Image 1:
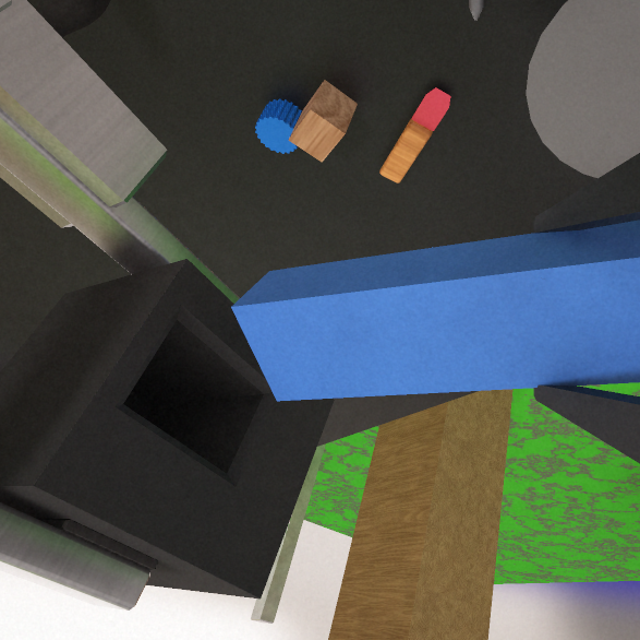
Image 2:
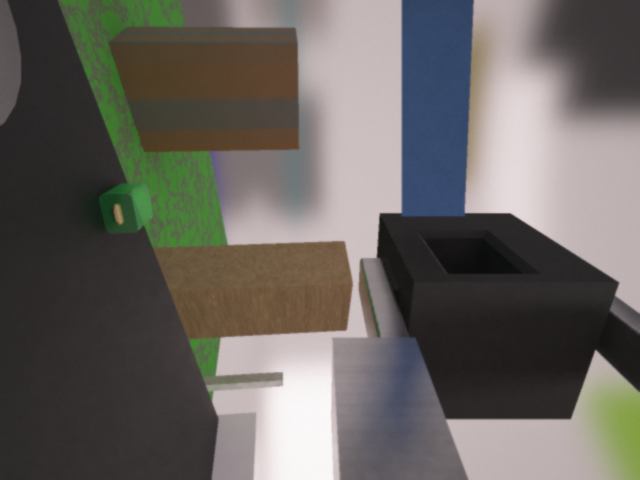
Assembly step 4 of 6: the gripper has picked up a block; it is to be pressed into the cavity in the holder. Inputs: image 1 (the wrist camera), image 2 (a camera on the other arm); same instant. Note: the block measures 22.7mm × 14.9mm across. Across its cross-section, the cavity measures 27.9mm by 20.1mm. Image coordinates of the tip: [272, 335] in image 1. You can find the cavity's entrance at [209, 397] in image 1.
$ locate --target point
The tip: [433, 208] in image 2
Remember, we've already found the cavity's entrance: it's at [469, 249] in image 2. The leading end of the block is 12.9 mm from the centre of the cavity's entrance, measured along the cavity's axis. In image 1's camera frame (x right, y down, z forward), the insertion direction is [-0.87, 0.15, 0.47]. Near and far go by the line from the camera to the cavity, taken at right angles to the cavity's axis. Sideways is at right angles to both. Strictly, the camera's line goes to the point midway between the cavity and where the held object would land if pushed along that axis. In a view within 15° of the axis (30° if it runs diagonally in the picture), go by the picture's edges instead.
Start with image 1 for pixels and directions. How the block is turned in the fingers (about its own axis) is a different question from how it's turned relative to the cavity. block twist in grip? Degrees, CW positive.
-31°

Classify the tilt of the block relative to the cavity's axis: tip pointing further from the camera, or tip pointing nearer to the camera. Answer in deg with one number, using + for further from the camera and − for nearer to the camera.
-8

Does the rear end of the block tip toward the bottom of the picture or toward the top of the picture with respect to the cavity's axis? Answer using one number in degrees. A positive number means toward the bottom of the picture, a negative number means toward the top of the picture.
3

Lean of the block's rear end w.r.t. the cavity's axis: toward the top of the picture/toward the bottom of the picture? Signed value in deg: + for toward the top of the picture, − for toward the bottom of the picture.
-3

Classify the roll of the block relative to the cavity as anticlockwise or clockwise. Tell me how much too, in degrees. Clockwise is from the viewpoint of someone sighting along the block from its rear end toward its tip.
Clockwise, 18°

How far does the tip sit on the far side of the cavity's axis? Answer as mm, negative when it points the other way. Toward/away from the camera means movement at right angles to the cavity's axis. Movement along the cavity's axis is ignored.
7
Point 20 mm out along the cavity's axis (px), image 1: [280, 389]
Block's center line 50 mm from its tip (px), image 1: [506, 312]
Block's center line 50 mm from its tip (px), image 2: [437, 4]
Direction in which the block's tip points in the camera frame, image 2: [0.06, 0.97, 0.24]
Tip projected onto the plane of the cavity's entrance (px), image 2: [427, 251]
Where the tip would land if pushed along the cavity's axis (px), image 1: [229, 343]

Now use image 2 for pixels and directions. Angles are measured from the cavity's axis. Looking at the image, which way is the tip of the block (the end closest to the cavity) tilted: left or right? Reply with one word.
right

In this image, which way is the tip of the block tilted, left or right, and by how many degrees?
Right, 6 degrees
